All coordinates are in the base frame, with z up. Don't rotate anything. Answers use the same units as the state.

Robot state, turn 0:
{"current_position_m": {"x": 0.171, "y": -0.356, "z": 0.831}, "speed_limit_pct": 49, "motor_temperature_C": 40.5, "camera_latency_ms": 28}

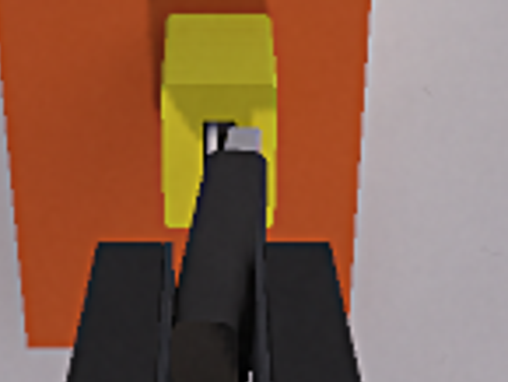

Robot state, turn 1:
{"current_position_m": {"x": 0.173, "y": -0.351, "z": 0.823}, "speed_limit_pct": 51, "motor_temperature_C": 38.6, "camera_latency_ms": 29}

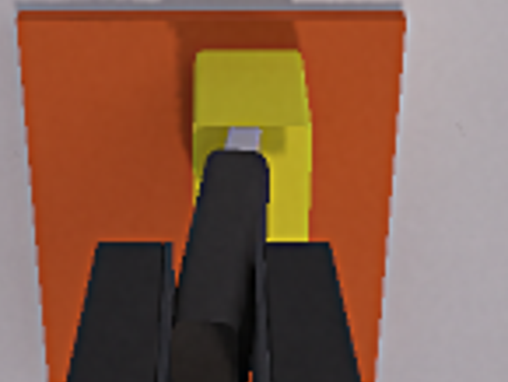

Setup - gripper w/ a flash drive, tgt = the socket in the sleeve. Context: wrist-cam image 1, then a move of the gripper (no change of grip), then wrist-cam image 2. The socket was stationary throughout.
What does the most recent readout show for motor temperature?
38.6 C

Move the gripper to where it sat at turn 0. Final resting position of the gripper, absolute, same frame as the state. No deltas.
{"x": 0.171, "y": -0.356, "z": 0.831}

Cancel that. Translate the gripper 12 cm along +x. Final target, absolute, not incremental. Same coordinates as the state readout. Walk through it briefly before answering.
Now at {"x": 0.173, "y": -0.351, "z": 0.823}
Move by {"x": 0.120, "y": 0.000, "z": 0.000}
x: 0.173 + 0.120 = 0.293
y: -0.351 + 0.000 = -0.351
z: 0.823 + 0.000 = 0.823
Answer: {"x": 0.293, "y": -0.351, "z": 0.823}
